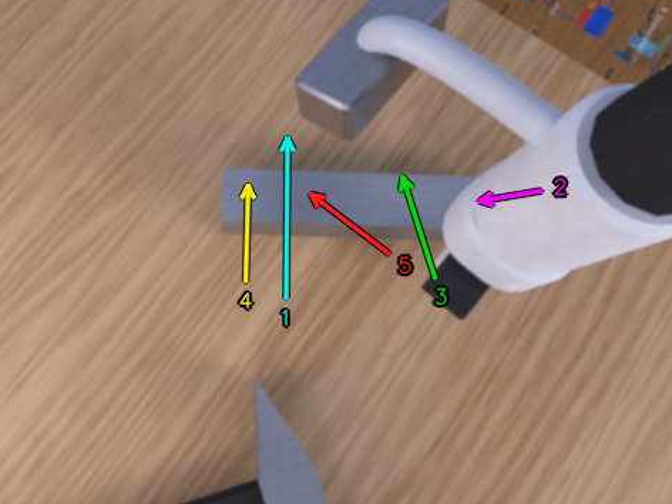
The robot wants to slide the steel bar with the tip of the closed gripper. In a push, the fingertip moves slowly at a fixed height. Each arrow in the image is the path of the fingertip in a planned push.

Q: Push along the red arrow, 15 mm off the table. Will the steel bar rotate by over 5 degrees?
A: Yes.
